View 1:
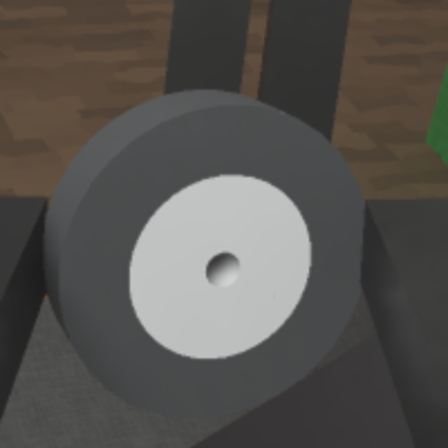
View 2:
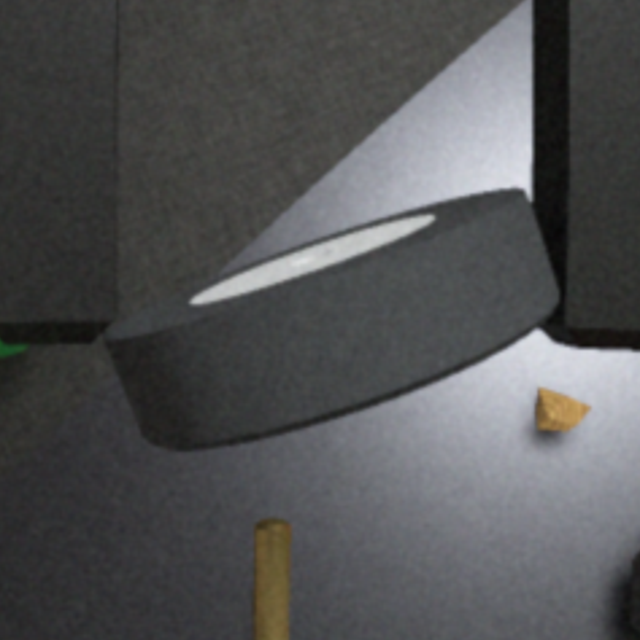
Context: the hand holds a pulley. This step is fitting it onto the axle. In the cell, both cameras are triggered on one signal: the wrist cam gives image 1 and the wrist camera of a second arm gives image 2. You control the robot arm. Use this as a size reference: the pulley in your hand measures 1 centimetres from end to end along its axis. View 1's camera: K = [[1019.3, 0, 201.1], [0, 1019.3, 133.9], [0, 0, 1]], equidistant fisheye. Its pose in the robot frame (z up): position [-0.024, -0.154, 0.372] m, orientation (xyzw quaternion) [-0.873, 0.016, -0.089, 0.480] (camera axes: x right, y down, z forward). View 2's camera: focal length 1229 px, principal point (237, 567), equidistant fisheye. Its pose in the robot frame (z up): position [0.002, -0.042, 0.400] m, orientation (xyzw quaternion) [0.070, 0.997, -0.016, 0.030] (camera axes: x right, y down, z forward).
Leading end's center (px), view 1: (192, 241)
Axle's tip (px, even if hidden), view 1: (239, 232)
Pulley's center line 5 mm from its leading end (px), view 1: (207, 255)
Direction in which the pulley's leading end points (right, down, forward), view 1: [-0.35, -0.22, 0.91]
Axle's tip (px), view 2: (272, 521)
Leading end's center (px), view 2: (351, 366)
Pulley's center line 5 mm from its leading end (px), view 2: (331, 311)
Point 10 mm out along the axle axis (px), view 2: (274, 410)
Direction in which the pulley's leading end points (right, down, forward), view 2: [0.35, 0.89, 0.30]
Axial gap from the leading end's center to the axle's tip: 14 mm
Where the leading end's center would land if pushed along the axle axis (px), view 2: (346, 531)
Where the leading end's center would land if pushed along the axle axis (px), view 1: (194, 206)
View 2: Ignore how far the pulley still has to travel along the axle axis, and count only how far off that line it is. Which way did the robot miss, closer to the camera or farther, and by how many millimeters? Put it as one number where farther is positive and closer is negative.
-3 mm
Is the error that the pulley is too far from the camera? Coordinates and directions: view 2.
No
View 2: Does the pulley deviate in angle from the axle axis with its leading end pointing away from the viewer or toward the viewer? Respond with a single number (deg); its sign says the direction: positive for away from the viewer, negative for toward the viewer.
3
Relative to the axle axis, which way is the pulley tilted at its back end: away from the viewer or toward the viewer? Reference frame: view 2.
Toward
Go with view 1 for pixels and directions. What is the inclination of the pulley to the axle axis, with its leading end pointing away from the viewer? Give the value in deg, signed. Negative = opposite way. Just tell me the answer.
-1
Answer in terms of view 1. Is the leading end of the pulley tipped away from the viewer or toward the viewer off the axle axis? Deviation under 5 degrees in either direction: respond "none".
none
